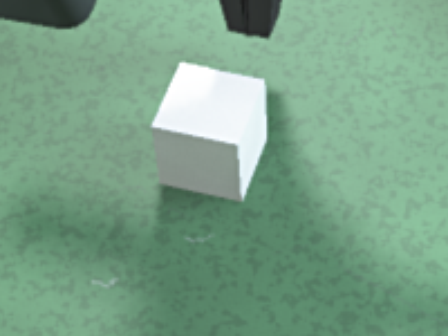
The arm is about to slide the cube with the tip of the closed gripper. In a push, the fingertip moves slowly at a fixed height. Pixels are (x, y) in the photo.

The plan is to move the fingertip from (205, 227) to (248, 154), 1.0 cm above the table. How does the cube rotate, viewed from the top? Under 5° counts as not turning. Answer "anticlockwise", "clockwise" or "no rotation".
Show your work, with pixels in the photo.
In the photo, it goes mostly up.
The center of mass is at (211, 132).
The push's line passes right of the center of mass.
Pushing up, right of the center of mass, turns it counterclockwise.
Answer: anticlockwise
